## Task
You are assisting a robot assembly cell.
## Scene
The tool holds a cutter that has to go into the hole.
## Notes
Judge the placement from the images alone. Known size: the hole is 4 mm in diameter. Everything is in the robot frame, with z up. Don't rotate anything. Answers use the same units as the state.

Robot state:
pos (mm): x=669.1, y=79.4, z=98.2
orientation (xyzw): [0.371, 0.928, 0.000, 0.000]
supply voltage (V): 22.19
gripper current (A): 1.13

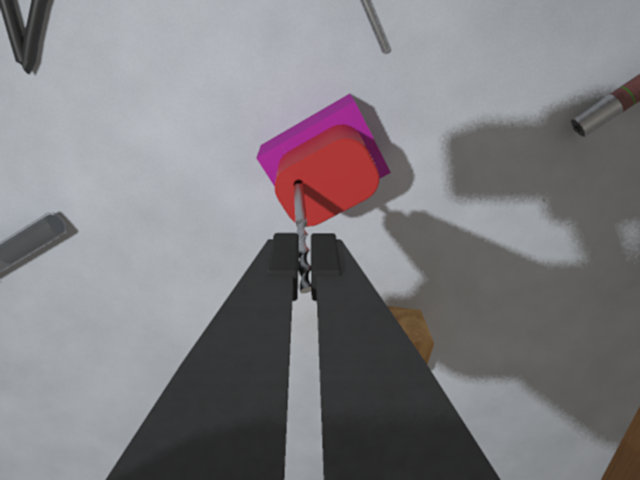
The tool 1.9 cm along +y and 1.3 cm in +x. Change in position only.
x=13.0, y=19.0, z=0.0
